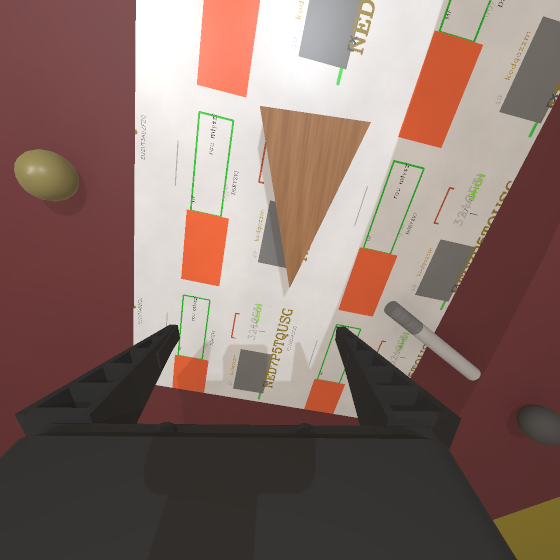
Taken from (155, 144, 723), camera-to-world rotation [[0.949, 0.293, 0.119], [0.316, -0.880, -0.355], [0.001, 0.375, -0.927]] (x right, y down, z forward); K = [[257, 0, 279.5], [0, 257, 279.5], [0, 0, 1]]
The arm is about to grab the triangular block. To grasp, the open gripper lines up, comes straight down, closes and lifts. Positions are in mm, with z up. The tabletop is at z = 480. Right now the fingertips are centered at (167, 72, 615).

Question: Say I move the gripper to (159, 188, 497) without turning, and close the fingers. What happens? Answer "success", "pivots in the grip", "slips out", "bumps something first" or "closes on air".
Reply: bumps something first

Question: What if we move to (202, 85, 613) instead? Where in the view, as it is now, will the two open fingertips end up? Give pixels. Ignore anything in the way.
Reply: (254, 326) and (409, 328)

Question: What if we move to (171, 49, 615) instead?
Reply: (179, 367) and (326, 369)

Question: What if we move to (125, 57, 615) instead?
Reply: (89, 332) and (246, 334)

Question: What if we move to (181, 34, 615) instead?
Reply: (192, 392) and (332, 394)

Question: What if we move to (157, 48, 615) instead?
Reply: (151, 363) and (300, 364)

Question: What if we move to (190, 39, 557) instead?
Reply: (229, 331) and (331, 332)

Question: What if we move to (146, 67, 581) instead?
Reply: (163, 298) and (290, 299)

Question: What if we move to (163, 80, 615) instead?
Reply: (173, 315) and (334, 317)
